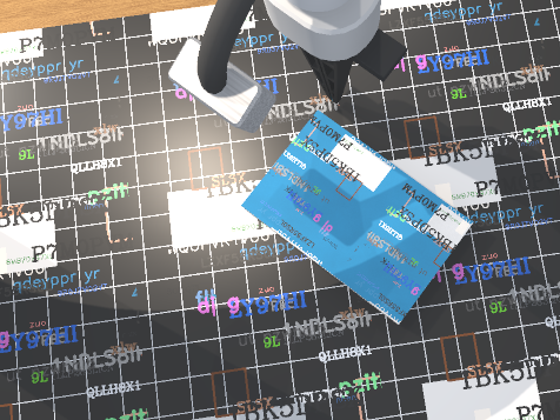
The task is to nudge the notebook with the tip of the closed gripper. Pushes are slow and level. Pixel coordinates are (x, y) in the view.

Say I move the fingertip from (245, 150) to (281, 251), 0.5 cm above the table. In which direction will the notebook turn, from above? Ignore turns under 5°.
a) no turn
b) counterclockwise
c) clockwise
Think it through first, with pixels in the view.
In the view, it goes mostly down.
The center of mass is at (357, 215).
The push's line passes left of the center of mass.
Pushing down, left of the center of mass, turns it counterclockwise.
Answer: b
